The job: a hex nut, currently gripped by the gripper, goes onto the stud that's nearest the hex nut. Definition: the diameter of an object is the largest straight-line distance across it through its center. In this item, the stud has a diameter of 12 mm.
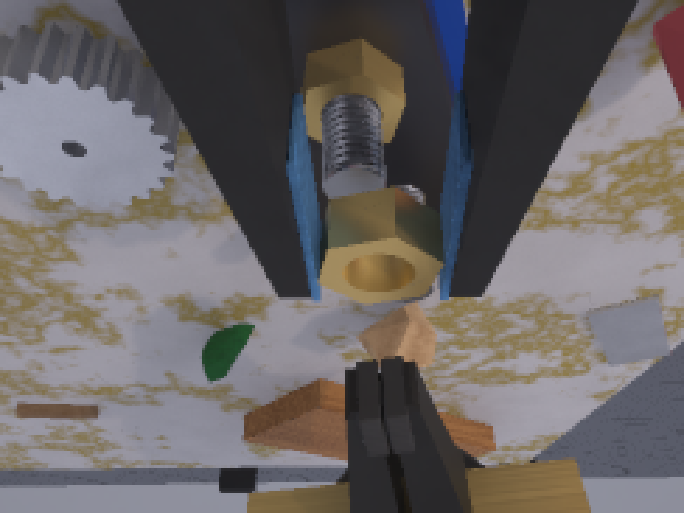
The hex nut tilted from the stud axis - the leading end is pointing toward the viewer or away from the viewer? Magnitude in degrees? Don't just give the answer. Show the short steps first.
Leading end at (378, 224)
10 mm back along its center line: (379, 272)
If it were straight, that would be at (381, 272)
The difference has a component of 0.1 px toward the viewer
At about 3.06 px/mm, that's 0.1 / 3.06 = 0.0 mm
Its rear end leans asin(0.0 / 10) = 0° that way
So: 0°
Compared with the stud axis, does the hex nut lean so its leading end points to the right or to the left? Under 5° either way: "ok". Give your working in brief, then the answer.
Leading end at (378, 224)
10 mm back along its center line: (379, 272)
If it were straight, that would be at (381, 272)
The difference has a component of 2.6 px to the left
At about 5.97 px/mm, that's 2.6 / 5.97 = 0.4 mm
Its rear end leans asin(0.4 / 10) = 2° that way, so its leading end points to the right
So: ok
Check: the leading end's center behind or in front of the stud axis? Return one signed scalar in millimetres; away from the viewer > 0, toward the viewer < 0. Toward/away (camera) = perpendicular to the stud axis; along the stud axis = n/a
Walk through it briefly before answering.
Leading end at (378, 224), stud at (354, 187)
Gap along the axis ≈ 9.4 mm
Pushed straight on, it lands at (376, 182)
Its miss has a component of 4.4 px toward the viewer
Scale that way ≈ 3.44 px/mm
Offset = 4.4 / 3.44 = 1.3 mm
So: -1.3
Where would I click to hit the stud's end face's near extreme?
(352, 167)
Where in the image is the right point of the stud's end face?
(385, 186)
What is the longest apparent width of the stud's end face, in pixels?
62 px
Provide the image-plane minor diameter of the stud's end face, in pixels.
39 px
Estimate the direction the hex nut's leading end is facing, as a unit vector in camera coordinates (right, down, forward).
[0.01, -0.86, 0.51]
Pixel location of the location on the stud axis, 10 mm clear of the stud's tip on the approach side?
(356, 232)
